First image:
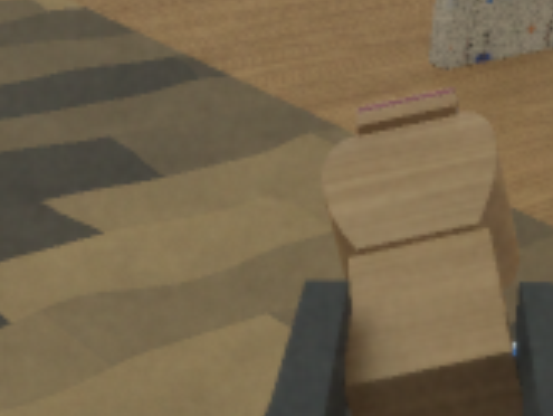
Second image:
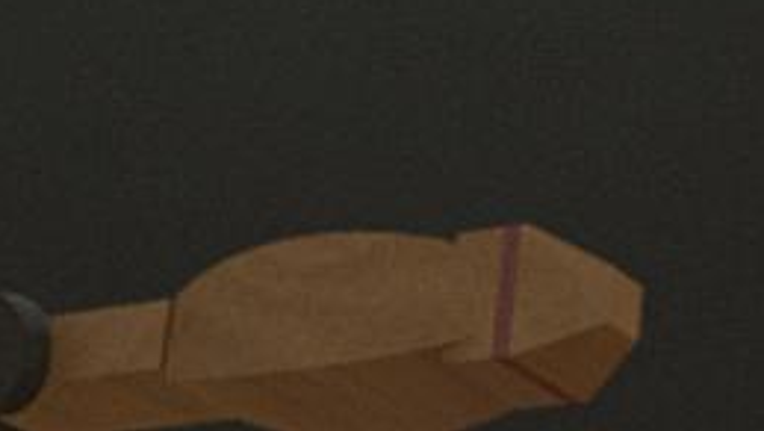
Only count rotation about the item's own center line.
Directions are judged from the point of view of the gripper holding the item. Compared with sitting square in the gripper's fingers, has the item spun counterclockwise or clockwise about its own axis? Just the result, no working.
counterclockwise
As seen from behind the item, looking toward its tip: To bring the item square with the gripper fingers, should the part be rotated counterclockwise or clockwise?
clockwise
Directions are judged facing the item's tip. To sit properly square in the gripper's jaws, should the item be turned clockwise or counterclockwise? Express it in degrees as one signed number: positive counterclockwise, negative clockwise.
12.7
